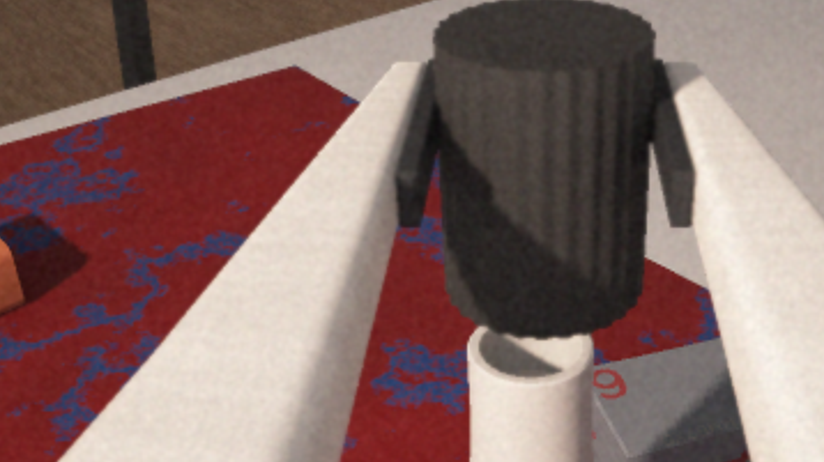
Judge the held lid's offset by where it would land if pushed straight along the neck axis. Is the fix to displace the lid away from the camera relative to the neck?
Yes

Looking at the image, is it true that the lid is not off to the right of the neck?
No

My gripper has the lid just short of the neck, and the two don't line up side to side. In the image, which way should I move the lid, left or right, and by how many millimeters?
Left, 1.6 mm
